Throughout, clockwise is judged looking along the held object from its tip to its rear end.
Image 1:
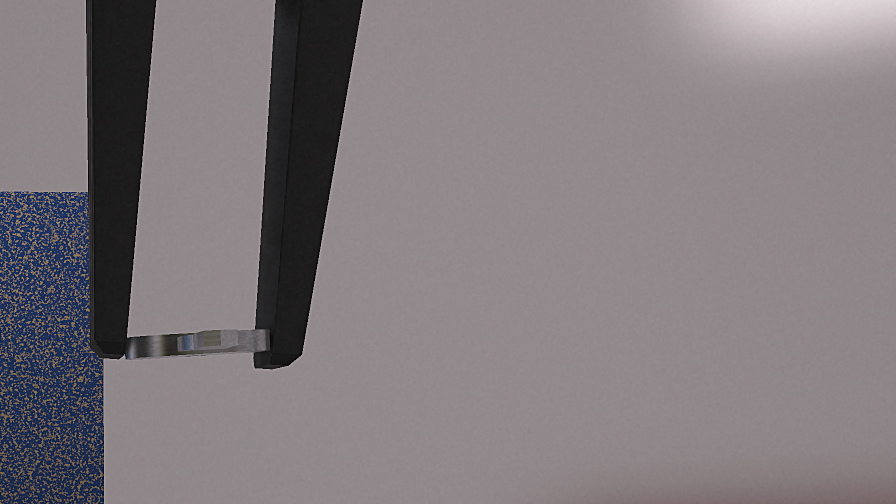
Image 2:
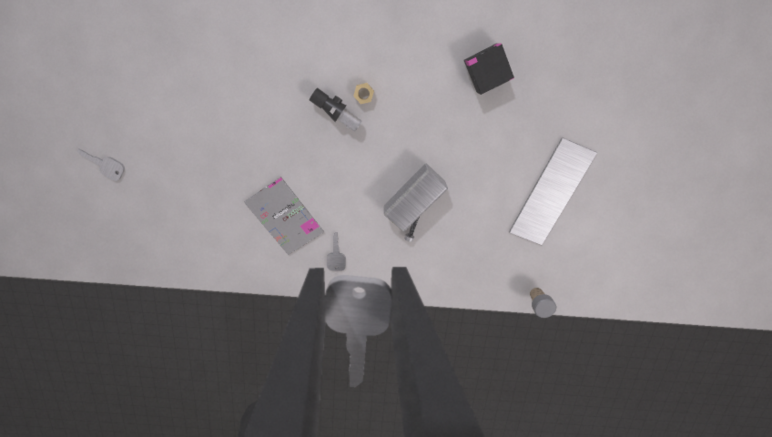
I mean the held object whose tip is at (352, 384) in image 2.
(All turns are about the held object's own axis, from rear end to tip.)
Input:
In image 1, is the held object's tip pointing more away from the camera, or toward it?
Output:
toward
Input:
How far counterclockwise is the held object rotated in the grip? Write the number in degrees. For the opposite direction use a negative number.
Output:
7
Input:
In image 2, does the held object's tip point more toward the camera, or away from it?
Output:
away
